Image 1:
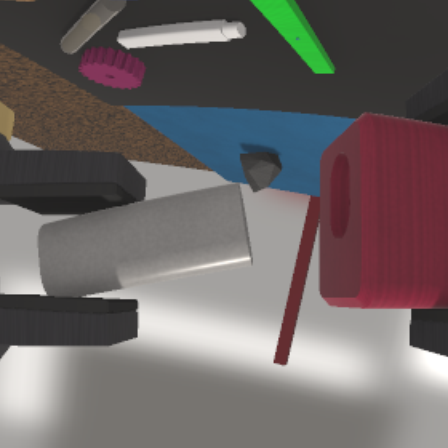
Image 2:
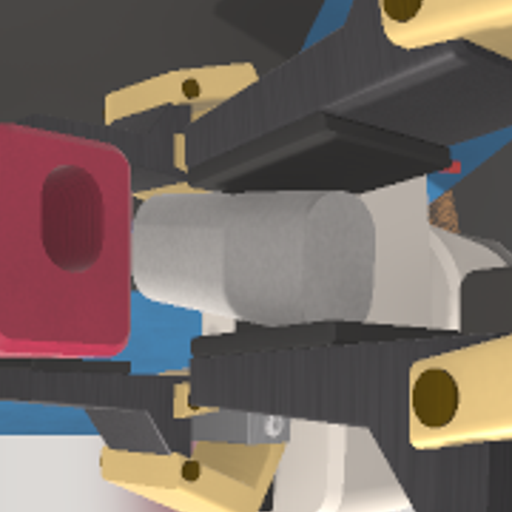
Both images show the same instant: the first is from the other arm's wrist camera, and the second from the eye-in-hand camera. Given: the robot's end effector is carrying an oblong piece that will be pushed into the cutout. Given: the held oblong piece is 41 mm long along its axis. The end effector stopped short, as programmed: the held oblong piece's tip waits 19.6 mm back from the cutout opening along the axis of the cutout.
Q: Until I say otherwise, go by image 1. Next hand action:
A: Tilt the oblong piece's tail end 13° toward the top of the picture and 10° nearer to the camera, pivoting on its tip. Turn it 5° clockwise, as seen from its tail end. Move the oblong piece 6 mm toward the top of the picture and 4 mm further from the camera. Then guide it straight in.
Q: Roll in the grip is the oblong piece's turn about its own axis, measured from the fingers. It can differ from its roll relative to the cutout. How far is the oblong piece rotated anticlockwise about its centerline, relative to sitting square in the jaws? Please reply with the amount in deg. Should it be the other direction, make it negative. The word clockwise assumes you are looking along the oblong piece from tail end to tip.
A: 3
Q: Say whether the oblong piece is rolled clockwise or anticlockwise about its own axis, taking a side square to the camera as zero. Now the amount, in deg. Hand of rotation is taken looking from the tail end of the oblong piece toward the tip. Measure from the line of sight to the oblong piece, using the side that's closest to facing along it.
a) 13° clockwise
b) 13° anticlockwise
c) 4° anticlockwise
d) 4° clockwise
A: b
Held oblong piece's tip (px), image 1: [245, 223]
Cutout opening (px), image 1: [339, 196]
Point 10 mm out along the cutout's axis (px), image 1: [292, 192]
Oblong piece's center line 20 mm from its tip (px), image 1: [144, 242]
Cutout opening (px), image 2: [72, 217]
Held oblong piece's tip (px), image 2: [163, 248]
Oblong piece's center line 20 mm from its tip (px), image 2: [236, 255]
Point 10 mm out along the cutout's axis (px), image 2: [109, 208]
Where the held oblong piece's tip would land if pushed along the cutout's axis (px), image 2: [87, 262]
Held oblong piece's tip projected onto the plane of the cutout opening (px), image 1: [344, 228]
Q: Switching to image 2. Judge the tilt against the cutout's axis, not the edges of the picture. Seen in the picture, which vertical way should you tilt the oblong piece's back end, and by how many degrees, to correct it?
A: Up, 7°
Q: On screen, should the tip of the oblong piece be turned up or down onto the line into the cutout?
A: down
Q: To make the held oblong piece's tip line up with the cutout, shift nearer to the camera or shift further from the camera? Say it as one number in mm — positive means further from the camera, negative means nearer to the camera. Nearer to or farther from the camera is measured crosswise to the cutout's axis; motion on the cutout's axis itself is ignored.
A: -1
